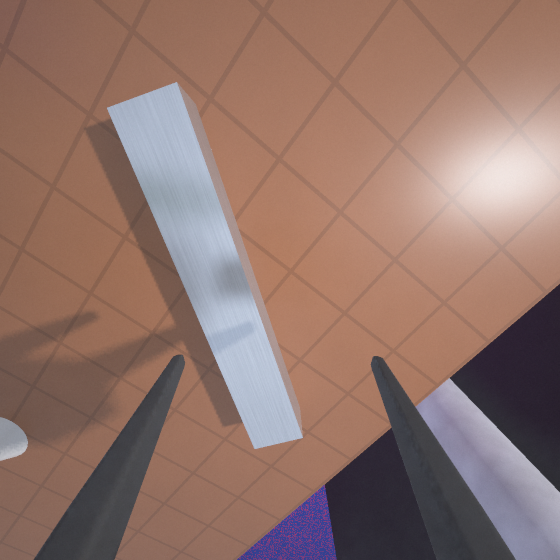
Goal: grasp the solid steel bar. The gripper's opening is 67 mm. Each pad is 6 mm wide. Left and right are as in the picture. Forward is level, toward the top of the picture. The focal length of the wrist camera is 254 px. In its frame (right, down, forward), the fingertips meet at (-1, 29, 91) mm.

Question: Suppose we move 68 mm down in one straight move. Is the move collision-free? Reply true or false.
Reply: false

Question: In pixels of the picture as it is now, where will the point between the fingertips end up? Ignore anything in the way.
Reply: (278, 294)

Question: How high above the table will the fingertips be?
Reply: 4 mm

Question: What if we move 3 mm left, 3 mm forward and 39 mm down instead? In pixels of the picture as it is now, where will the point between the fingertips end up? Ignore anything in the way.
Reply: (272, 308)

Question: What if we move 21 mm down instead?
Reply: (278, 331)
